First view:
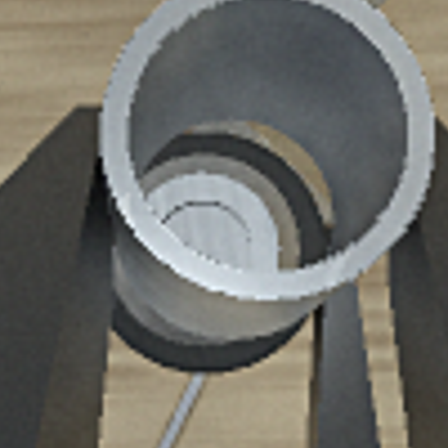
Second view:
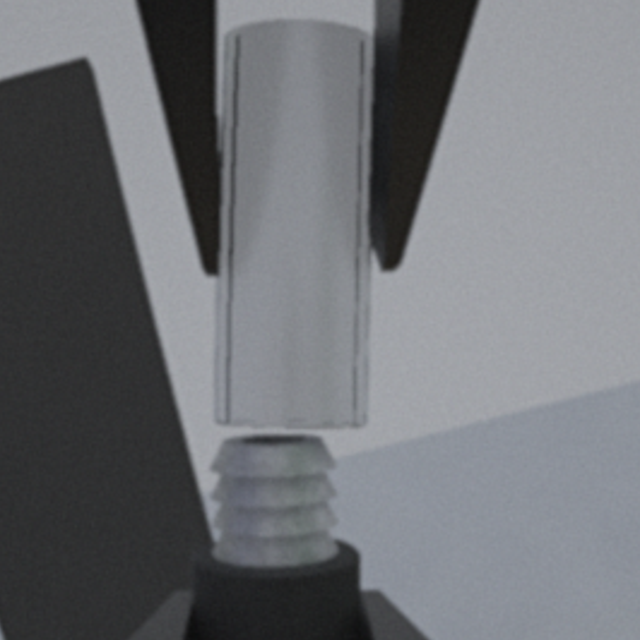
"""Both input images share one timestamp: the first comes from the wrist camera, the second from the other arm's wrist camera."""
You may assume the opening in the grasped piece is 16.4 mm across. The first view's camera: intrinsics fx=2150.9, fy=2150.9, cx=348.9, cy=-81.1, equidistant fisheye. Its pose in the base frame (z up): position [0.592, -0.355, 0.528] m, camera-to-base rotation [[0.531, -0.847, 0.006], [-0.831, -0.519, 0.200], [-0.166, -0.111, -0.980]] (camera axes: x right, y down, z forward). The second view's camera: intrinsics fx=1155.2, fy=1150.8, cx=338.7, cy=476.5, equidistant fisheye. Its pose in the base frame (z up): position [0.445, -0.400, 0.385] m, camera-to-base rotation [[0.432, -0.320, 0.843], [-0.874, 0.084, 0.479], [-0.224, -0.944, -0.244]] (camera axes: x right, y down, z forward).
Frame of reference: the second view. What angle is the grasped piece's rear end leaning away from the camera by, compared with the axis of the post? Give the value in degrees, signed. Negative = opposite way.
4
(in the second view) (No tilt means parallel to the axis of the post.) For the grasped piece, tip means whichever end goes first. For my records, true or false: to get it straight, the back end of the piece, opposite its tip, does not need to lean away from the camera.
True
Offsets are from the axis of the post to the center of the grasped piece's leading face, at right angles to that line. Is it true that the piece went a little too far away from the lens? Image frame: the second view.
Yes
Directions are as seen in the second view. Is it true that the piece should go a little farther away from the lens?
No
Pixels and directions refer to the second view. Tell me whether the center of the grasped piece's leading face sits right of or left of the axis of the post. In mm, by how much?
2 mm right
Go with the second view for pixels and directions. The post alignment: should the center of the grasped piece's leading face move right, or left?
left
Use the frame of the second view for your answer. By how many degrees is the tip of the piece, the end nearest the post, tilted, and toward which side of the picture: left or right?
2° to the left
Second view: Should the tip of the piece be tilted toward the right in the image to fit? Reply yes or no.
yes
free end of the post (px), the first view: [202, 249]
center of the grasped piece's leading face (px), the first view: [232, 219]
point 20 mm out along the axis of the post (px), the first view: [198, 244]
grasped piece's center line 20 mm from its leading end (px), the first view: [244, 191]
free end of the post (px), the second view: [272, 439]
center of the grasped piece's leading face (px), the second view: [290, 424]
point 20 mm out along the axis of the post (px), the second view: [269, 279]
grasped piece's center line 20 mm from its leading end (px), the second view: [293, 267]
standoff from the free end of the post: 2 mm
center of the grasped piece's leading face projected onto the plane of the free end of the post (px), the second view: [290, 436]
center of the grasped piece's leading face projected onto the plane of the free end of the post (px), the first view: [232, 220]
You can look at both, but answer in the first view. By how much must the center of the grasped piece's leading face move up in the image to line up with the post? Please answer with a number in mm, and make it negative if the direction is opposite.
-2
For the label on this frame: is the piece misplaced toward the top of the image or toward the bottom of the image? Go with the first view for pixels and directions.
Top
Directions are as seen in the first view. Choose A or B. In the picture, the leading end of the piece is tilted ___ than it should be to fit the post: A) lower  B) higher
A
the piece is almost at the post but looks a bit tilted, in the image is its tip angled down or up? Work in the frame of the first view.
its tip is angled down.
